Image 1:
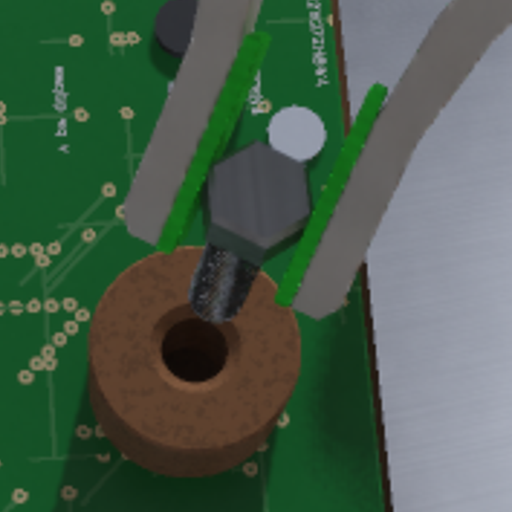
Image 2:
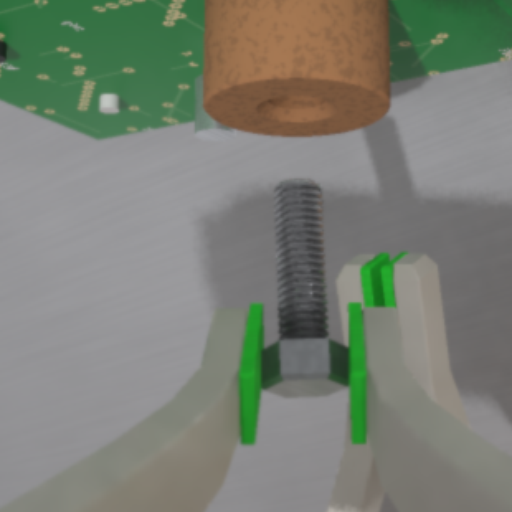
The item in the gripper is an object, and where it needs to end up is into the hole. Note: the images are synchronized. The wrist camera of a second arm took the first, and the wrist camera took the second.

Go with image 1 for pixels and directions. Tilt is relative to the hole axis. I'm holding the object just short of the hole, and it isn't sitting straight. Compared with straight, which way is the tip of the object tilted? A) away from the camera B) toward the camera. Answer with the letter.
B

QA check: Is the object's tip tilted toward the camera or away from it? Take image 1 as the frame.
The tip is tilted 7° toward the camera.

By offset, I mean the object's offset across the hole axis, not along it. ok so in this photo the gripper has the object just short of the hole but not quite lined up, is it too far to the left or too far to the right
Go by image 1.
too far to the right

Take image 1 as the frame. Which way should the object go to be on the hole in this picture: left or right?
left

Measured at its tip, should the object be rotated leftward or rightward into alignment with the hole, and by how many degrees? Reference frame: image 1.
Rightward, 4°

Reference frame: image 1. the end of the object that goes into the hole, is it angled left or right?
left

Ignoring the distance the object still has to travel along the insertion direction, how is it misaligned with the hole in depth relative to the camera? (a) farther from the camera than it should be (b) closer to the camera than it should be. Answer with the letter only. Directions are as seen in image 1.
a

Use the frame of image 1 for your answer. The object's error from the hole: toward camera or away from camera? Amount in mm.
Away from camera, 2.7 mm.
